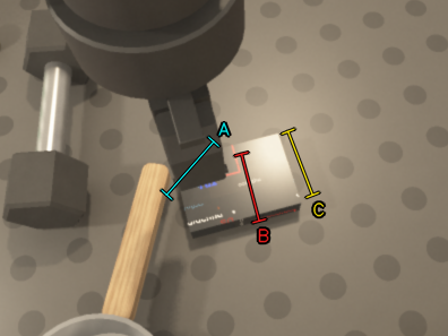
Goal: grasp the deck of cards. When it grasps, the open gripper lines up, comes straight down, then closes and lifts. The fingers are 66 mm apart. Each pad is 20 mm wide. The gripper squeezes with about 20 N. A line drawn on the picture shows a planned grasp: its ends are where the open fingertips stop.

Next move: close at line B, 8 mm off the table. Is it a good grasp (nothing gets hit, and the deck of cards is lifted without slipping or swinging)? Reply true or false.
false
